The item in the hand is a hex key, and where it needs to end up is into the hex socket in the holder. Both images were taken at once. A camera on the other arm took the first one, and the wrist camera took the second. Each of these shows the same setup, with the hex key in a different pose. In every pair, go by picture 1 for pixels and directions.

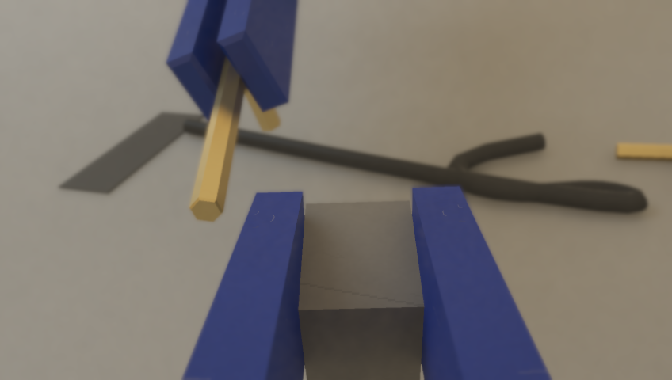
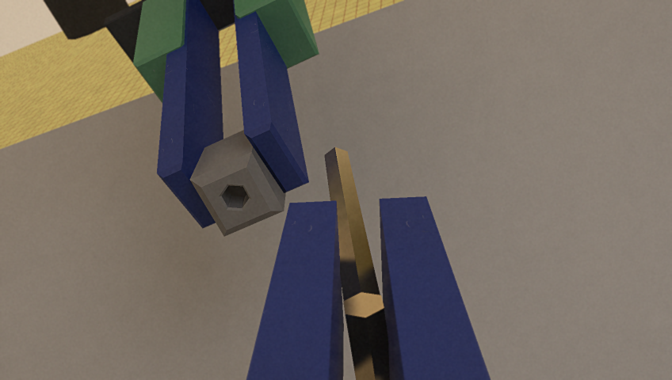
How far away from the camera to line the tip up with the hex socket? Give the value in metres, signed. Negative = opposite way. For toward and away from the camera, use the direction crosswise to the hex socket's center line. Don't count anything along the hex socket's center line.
-0.004
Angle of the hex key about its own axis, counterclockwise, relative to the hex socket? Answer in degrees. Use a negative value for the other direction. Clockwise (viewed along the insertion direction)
-16
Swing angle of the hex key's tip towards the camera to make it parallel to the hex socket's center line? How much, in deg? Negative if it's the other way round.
-1
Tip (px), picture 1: [205, 211]
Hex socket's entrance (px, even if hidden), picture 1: [359, 230]
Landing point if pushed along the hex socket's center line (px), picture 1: [200, 232]
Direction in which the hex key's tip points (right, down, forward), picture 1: [0.03, 0.60, -0.80]
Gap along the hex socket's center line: 0.005 m

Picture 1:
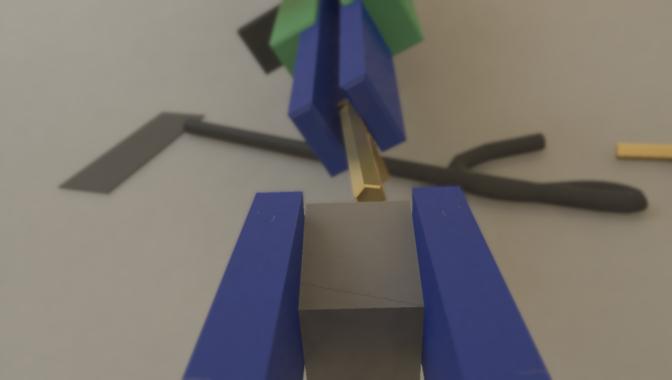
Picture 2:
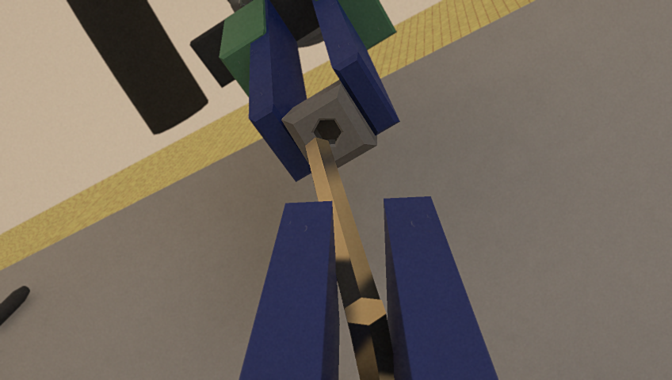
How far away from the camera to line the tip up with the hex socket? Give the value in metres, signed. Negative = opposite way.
-0.001
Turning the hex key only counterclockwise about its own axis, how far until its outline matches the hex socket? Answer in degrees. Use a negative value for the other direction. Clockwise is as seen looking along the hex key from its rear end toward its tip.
21
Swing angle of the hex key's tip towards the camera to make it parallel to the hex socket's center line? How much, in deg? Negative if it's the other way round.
-16
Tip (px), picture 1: [370, 199]
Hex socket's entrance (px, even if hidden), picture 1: [359, 230]
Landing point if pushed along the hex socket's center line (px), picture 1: [372, 234]
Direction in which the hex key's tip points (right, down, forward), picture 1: [0.04, 0.37, -0.93]
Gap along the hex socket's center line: 0.010 m
